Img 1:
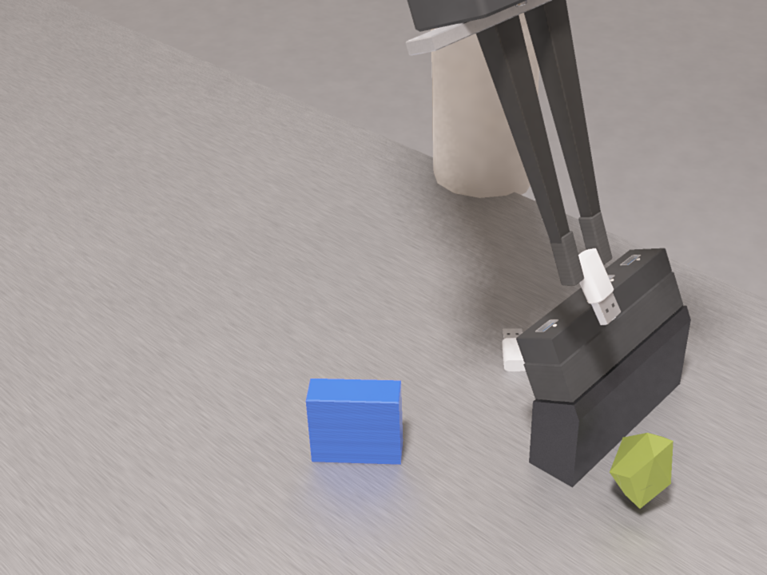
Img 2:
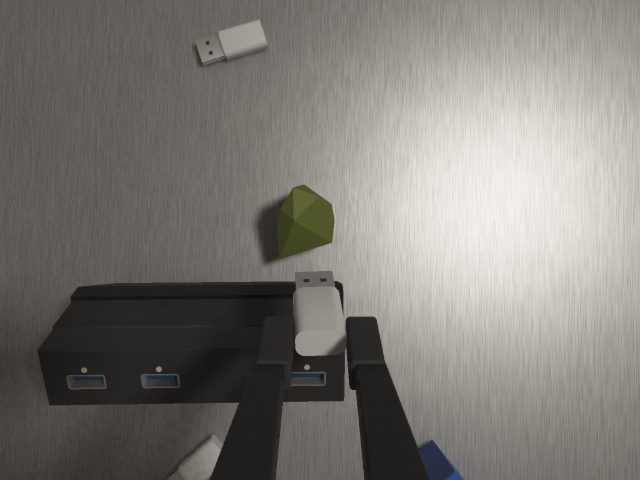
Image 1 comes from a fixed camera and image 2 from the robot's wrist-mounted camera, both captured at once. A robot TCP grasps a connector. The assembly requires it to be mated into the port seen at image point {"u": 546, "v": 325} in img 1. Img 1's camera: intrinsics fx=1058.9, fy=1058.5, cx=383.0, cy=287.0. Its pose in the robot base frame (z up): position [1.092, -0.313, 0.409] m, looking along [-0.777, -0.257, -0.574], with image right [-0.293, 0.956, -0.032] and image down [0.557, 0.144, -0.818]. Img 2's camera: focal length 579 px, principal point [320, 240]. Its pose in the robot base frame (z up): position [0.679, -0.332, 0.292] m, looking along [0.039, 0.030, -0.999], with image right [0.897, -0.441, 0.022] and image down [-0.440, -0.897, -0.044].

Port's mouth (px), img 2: [307, 378]
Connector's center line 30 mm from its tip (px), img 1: [586, 263]
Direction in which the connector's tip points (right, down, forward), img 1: [0.43, 0.87, 0.23]
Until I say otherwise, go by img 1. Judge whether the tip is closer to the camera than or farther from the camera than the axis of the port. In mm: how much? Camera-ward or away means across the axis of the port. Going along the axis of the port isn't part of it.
Closer, 31 mm
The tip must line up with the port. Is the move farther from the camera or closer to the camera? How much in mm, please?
Farther, 31 mm
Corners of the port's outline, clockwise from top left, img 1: [536, 331], [550, 320], [557, 320], [543, 331]
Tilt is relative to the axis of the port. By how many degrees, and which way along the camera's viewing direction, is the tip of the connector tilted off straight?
2° toward the camera
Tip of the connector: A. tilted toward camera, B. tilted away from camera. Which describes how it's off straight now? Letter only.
A
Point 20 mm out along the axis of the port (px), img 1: [535, 290]
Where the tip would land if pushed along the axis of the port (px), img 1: [614, 329]
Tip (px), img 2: [313, 276]
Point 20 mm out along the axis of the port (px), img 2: [307, 416]
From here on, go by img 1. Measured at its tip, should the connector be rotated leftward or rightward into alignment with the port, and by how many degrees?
Leftward, 6°
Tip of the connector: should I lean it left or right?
Left.
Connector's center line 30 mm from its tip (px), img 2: [320, 334]
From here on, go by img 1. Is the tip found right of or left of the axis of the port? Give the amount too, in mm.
Right, 30 mm
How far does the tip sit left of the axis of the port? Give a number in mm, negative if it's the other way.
-30
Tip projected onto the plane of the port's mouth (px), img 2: [313, 269]
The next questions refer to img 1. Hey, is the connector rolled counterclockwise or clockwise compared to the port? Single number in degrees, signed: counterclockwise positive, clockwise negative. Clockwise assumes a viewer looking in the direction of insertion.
0
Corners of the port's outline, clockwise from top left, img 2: [289, 373], [324, 373], [324, 384], [290, 384]
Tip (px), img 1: [611, 318]
